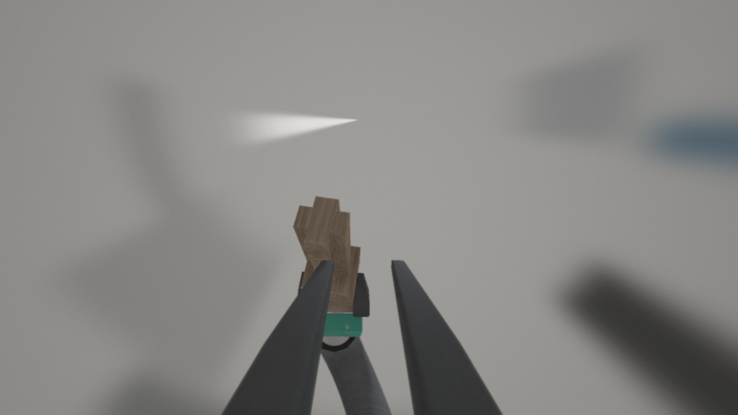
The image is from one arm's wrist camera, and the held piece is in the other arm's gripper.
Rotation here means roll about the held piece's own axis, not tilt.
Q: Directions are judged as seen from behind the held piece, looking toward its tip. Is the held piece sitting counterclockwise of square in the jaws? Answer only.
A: yes
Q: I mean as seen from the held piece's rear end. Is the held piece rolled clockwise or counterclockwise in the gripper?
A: counterclockwise
